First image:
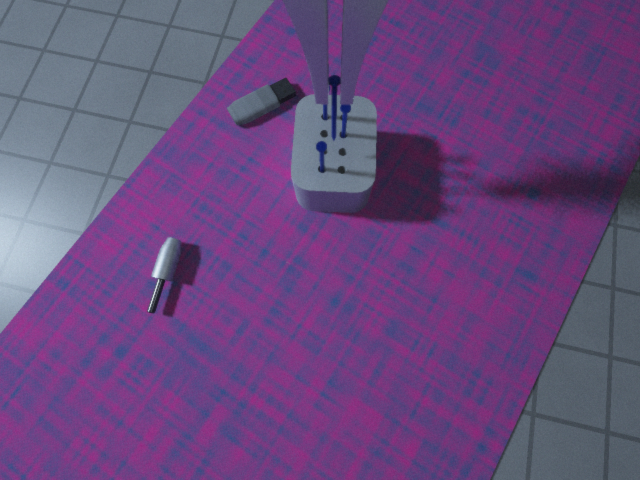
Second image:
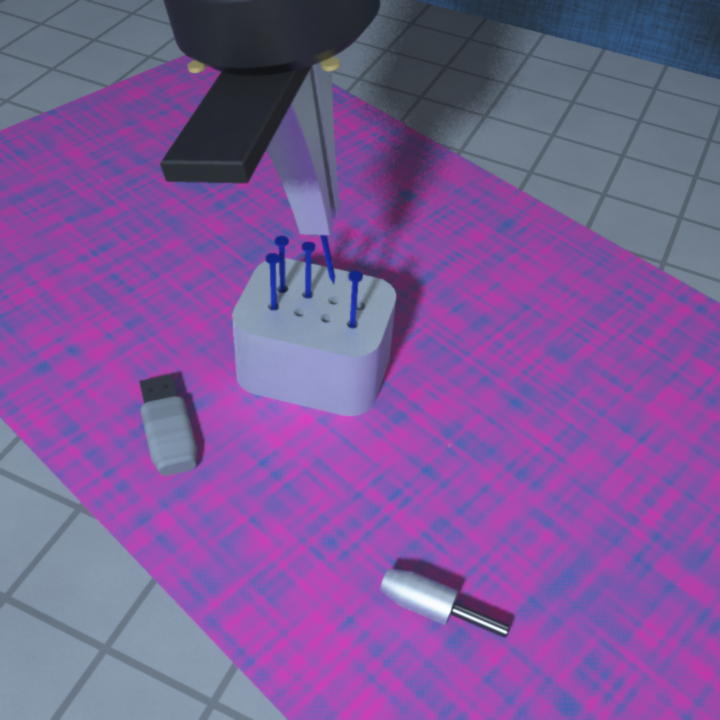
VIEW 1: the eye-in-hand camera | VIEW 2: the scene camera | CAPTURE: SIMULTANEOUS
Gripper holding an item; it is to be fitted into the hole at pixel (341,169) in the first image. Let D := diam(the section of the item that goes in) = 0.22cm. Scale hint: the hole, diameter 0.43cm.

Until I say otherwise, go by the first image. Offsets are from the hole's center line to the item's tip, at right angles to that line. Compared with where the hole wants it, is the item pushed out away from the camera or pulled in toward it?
Pushed out

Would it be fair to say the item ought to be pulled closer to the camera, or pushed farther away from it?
pulled

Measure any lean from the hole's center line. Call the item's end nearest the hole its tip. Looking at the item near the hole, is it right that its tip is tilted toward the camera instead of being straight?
Yes

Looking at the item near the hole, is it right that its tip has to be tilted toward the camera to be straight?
No

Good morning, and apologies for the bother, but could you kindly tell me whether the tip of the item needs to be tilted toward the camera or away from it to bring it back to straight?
Away

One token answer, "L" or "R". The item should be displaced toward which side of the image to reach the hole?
R

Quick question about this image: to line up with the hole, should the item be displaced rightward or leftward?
It should be displaced rightward.
